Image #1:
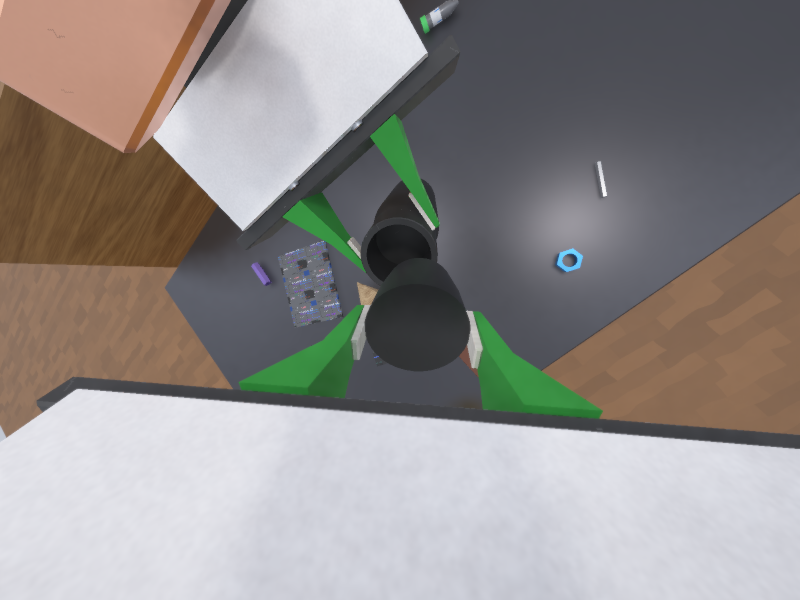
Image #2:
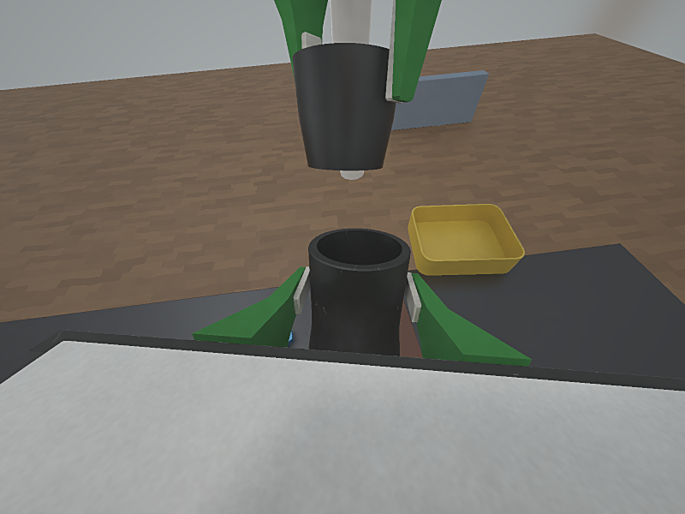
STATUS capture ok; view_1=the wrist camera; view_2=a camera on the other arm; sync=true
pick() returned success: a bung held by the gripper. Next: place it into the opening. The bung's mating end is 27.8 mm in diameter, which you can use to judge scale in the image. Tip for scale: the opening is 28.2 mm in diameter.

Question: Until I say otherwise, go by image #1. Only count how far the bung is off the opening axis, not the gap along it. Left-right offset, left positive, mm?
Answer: -10 mm
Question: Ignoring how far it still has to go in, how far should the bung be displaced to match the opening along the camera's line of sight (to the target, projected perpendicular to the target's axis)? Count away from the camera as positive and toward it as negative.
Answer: -2 mm
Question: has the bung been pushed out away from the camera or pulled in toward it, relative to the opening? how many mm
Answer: pushed out away from the camera, 2 mm
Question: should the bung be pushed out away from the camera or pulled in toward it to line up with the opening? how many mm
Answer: pulled in toward the camera, 2 mm
